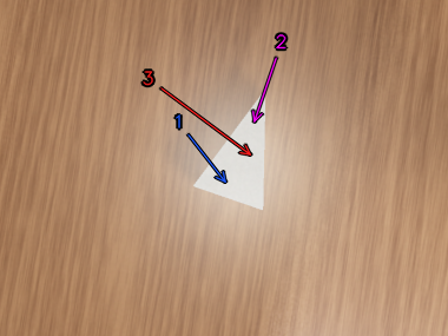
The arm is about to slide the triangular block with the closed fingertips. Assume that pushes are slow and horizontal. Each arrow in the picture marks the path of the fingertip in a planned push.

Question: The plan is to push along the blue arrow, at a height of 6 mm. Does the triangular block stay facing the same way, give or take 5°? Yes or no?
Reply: No
